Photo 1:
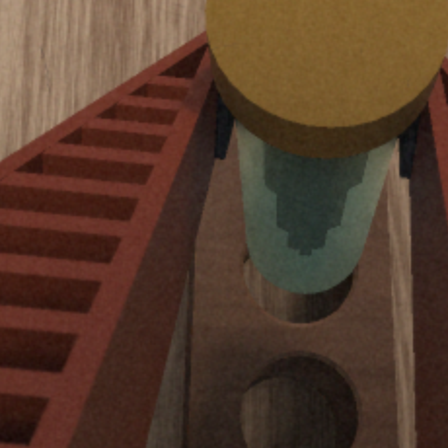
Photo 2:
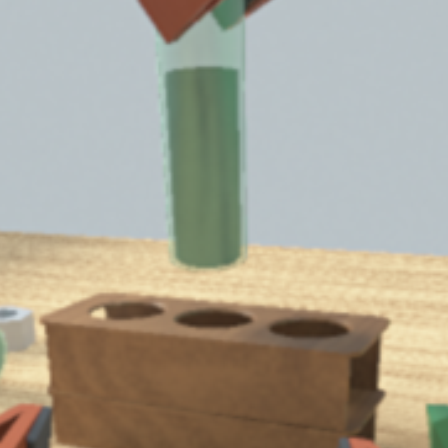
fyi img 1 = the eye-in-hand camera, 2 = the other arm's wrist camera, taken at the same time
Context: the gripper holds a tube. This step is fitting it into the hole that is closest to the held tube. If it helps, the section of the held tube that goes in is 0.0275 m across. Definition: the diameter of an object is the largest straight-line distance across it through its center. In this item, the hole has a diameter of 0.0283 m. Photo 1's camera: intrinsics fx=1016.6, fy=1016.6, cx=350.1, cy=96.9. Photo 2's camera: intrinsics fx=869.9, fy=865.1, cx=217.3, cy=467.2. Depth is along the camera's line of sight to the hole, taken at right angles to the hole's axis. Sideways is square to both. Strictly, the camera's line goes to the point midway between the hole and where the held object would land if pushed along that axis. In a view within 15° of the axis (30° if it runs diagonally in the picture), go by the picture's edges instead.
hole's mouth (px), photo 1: [299, 266]
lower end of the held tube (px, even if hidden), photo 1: [305, 236]
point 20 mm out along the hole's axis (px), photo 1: [313, 242]
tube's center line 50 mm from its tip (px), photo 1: [313, 164]
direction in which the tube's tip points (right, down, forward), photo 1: [-0.07, 0.39, 0.92]
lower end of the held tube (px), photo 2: [208, 260]
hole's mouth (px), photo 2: [214, 317]
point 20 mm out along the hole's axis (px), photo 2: [214, 262]
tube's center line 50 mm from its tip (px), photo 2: [202, 110]
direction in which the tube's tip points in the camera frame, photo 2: [0.03, 0.84, 0.54]
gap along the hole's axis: 21 mm
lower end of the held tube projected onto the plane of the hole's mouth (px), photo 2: [209, 319]
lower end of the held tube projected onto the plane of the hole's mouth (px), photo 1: [291, 261]
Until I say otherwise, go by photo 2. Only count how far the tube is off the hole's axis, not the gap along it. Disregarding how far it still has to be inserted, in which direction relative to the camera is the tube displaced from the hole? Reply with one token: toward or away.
toward
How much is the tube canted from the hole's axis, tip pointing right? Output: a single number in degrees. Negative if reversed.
1
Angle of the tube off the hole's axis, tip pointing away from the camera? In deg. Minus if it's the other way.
8
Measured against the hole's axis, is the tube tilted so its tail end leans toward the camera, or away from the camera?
toward
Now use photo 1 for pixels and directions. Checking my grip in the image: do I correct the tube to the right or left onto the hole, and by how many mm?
Right, 2 mm
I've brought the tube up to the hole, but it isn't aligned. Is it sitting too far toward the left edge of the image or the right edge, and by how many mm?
The left edge, 2 mm
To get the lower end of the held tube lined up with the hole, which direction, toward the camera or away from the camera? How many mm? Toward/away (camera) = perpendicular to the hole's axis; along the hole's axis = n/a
0 mm
